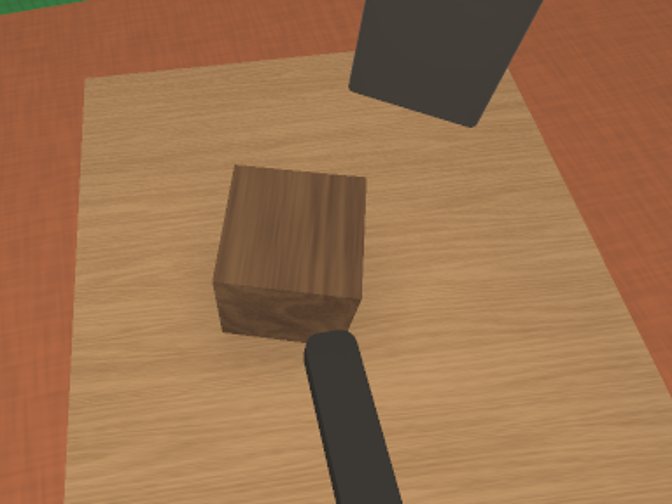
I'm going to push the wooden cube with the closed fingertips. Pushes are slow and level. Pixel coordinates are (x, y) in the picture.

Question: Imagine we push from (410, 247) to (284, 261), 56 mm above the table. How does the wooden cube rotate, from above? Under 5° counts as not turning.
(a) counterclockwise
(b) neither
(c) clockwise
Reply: c
